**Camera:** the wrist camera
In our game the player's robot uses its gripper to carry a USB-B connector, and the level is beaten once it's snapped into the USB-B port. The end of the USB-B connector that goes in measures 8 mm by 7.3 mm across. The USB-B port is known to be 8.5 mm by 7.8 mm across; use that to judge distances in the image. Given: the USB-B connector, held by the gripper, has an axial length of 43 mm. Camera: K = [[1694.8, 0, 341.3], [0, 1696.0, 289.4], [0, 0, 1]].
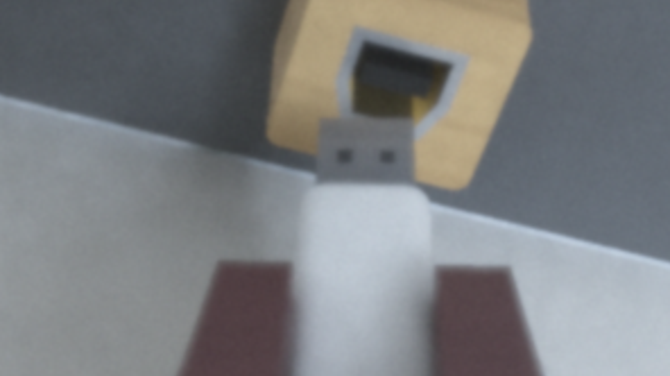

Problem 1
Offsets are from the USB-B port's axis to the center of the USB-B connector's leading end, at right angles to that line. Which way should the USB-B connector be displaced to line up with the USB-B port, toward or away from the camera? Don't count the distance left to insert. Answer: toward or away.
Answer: toward

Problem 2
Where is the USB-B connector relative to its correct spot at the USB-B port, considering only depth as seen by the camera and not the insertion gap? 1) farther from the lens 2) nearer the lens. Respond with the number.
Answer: 1

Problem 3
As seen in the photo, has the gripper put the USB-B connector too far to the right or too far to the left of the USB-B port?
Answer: It has put it too far to the left.

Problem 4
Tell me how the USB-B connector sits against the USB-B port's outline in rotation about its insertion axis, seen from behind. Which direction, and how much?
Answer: Counterclockwise, 16 degrees

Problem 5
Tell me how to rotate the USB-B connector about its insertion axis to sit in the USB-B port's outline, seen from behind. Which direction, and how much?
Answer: Clockwise, 16 degrees

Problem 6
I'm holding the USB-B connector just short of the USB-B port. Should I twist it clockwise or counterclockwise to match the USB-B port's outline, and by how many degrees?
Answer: Clockwise, 16 degrees.
